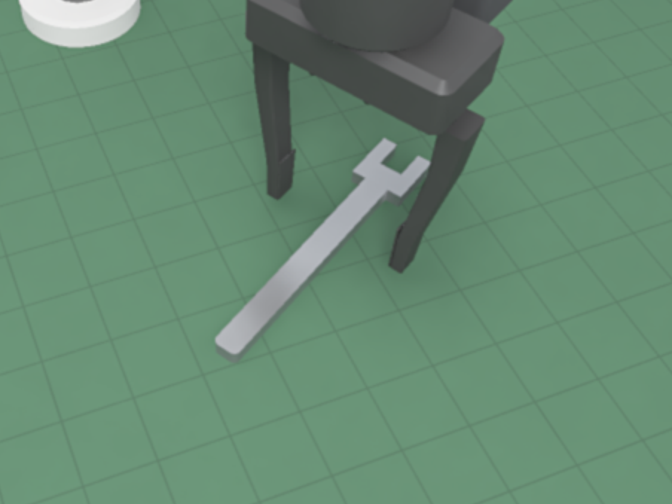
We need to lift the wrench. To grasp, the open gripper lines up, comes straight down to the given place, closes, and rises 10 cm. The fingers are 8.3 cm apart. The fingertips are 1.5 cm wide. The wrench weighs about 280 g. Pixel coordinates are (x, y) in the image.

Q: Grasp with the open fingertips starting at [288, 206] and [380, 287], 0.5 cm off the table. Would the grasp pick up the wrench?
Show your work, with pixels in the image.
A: Way in: clear.
The fingers overlap it by 0.5 cm from their tips.
Width at the pads: 1.9 cm
Once gripped, the pads press on it head-on.
Weight: about 280 g
Center of mass: [330, 237], 0.3 cm horizontally from the middle of where it's gripped
The pads can hold that.
Answer: Yes.
